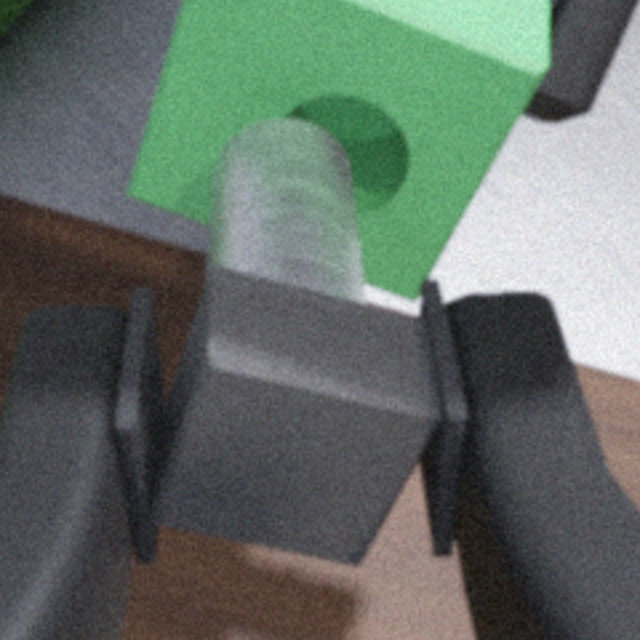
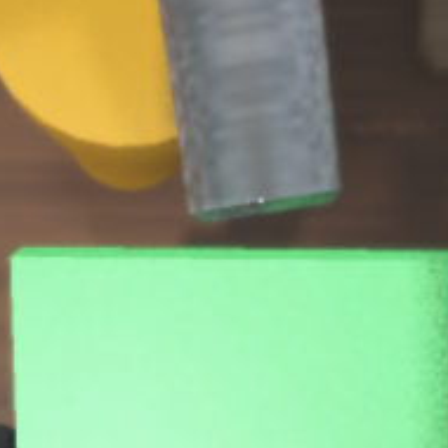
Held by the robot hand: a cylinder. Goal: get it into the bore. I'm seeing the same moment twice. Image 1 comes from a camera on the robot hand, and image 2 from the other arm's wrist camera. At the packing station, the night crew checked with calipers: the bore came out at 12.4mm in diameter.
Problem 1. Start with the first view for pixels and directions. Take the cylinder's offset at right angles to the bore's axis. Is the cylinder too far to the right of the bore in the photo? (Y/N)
N
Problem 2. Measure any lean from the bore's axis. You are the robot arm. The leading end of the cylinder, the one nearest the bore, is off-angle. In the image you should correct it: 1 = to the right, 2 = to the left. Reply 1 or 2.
1
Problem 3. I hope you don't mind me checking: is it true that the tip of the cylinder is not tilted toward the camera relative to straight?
Yes
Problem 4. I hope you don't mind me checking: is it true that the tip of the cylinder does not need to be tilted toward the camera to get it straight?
No
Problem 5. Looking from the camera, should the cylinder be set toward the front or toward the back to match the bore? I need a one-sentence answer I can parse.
It should be set toward the front.
